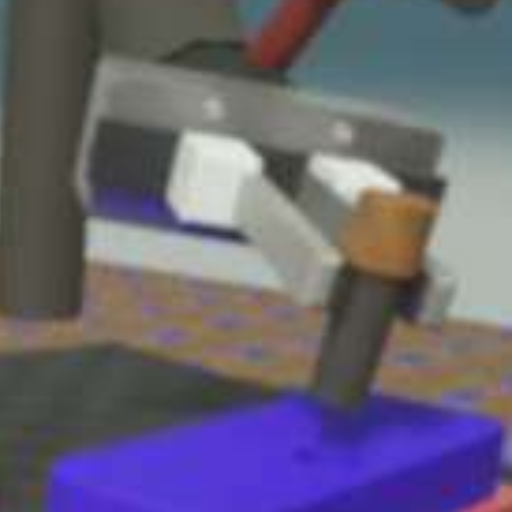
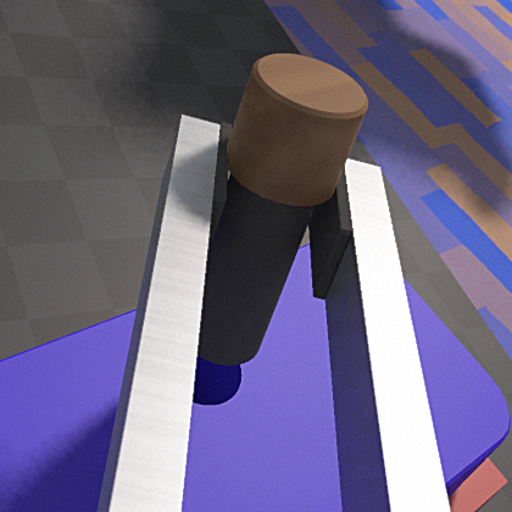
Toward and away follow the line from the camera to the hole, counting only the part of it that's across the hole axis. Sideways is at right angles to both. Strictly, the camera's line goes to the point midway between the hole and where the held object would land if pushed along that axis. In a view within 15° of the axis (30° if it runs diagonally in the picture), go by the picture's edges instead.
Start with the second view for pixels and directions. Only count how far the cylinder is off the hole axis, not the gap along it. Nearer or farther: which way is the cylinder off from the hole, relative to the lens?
Nearer
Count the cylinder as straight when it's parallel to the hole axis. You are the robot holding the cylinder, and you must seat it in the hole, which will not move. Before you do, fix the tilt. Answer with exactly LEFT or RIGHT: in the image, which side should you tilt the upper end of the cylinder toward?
RIGHT
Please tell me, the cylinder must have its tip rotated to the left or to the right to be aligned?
To the left.
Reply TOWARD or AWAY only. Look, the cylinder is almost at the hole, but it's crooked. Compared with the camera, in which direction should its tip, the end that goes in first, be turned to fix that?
AWAY
